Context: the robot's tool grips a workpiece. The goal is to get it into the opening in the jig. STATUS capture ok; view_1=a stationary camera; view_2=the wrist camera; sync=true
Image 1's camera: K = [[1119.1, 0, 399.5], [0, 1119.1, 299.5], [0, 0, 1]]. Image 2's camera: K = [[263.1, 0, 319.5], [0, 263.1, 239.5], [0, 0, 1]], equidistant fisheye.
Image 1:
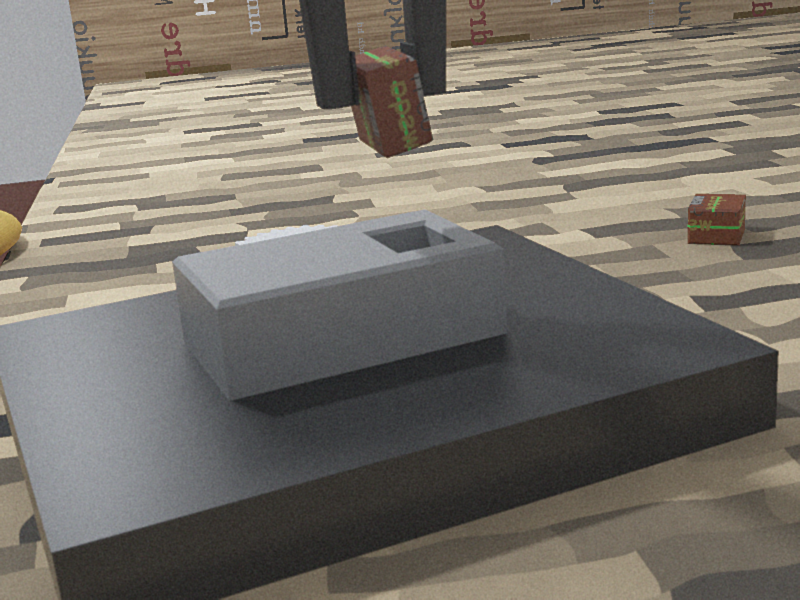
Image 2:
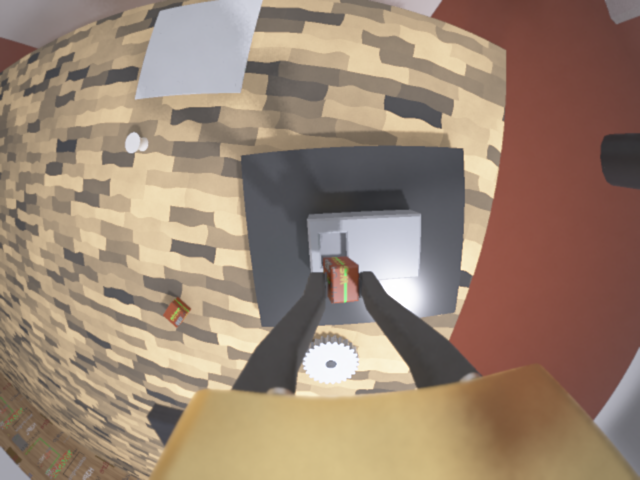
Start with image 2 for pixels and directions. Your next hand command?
Swing the workpiece's back end 11° to the left and 4° further from the camera, pivoting on its leading end. Twist it 3° anticlockwise, as seen from its back end. Shift the workpiece 7 mm nearer to the camera. Then push it straight in.
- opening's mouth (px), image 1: (412, 235)
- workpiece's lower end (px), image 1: (396, 142)
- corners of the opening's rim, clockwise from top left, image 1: (367, 232), (424, 221), (460, 239), (400, 251)
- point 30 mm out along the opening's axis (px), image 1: (404, 131)
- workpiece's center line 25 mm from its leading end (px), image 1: (376, 58)
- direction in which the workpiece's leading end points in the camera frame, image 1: [0.22, 0.86, 0.46]
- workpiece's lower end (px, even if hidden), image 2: (334, 272)
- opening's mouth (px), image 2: (333, 250)
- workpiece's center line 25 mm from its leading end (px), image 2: (345, 284)
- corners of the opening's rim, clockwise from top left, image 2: (319, 234), (346, 232), (347, 265), (321, 266)
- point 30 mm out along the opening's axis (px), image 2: (335, 263)
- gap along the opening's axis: 26 mm
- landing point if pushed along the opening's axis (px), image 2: (333, 260)
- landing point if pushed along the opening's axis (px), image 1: (403, 229)
